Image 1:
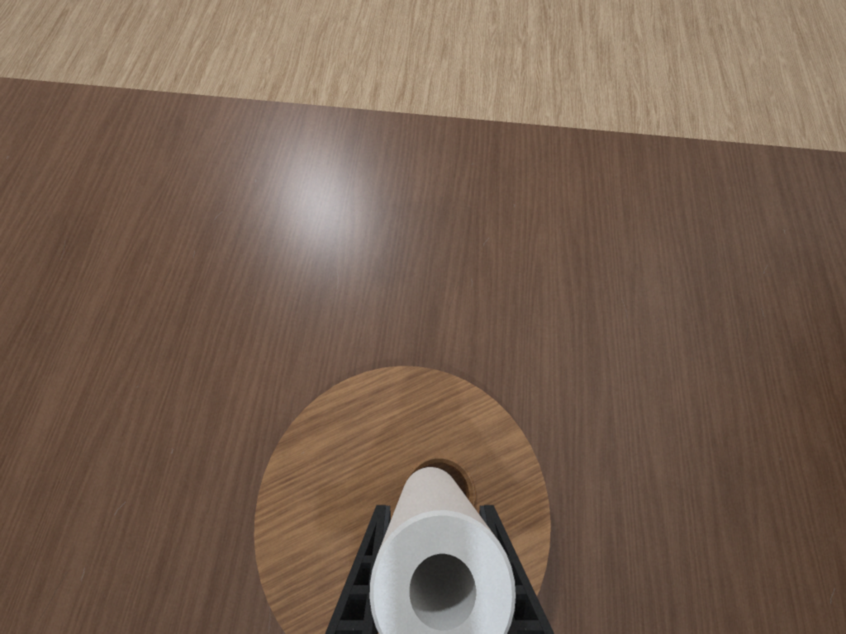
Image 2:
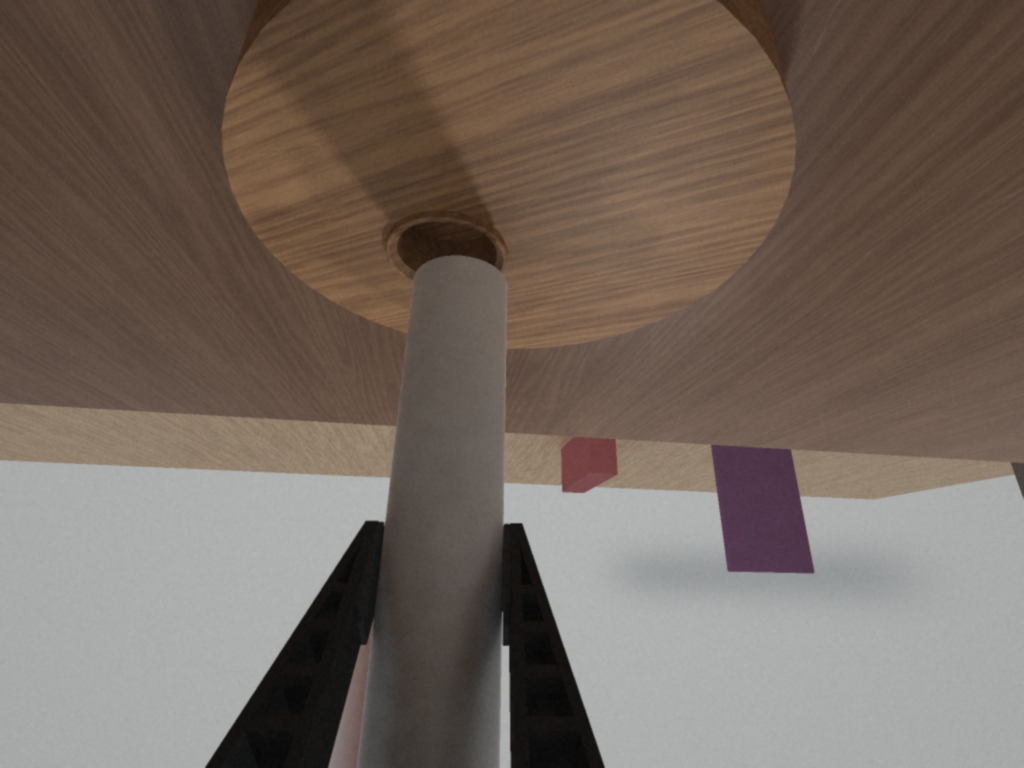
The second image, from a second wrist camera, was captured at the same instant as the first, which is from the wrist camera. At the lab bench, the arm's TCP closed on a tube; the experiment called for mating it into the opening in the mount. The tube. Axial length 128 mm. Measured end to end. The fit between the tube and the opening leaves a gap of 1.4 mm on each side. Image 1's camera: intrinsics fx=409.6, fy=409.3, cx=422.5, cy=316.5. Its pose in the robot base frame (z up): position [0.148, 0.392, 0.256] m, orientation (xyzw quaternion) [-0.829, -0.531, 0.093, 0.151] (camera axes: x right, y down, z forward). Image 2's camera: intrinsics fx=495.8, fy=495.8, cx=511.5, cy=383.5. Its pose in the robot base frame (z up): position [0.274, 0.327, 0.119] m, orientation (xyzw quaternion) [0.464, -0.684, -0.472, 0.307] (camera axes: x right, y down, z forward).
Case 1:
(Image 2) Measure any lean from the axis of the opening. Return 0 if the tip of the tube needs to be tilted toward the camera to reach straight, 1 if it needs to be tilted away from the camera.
0
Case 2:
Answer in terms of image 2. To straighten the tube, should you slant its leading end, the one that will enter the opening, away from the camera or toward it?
toward
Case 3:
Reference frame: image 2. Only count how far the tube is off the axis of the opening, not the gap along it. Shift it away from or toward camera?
Away
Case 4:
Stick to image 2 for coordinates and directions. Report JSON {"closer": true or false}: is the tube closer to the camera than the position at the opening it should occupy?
{"closer": true}
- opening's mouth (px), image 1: [439, 494]
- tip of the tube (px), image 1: [430, 497]
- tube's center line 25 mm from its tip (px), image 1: [431, 505]
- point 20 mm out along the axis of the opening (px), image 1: [441, 496]
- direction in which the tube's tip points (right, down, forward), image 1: [0.00, 0.28, 0.96]
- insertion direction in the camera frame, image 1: [-0.01, 0.35, 0.94]
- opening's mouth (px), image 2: [447, 259]
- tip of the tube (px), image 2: [460, 286]
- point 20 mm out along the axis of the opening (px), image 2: [442, 315]
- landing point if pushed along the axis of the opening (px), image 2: [462, 257]
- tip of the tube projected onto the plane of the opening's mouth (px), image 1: [430, 496]
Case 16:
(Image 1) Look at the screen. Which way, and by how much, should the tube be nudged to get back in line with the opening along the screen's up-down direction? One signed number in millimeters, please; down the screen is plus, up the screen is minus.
-1.0 mm
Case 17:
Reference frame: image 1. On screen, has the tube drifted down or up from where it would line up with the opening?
Down
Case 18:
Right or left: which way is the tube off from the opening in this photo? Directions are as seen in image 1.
It's off to the left.
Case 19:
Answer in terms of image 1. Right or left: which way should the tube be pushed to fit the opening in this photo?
It should be pushed to the right.
